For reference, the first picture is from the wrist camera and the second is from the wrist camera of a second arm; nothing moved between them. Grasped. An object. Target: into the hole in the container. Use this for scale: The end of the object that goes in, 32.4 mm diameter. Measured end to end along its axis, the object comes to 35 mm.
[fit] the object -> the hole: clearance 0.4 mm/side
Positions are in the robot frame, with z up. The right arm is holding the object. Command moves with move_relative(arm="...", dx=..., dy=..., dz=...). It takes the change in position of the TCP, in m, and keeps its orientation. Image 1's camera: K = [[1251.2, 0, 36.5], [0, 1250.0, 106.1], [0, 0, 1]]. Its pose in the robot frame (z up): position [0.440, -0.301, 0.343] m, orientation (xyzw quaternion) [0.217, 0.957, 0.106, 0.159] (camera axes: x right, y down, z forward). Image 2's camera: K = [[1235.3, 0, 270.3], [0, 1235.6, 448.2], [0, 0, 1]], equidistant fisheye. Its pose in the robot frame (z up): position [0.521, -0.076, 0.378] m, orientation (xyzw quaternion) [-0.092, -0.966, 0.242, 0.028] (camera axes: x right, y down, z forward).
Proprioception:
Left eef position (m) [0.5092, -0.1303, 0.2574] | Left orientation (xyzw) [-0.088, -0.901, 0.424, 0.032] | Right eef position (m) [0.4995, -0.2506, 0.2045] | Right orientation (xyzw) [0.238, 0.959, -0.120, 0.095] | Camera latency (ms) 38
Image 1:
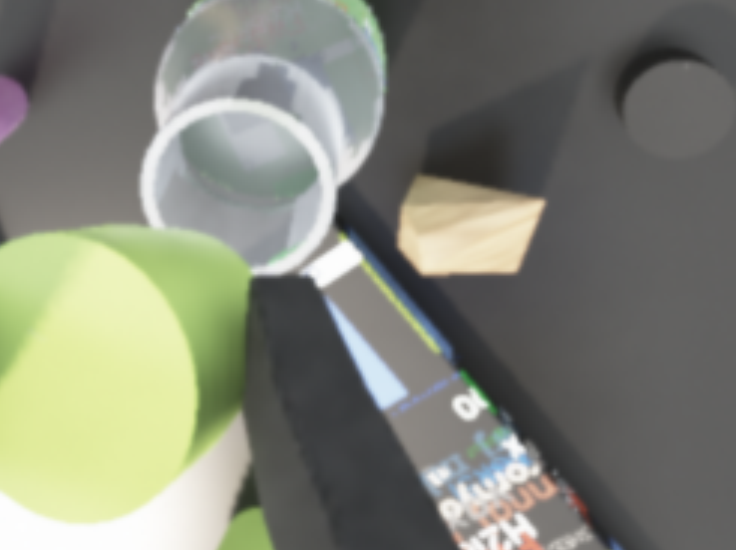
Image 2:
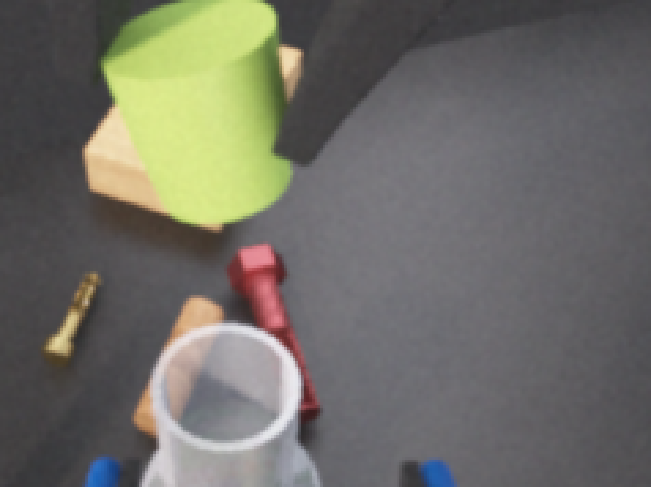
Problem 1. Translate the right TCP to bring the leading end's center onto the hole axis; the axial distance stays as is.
move_relative(arm="right", dx=0.0025, dy=0.0049, dz=0.0000)
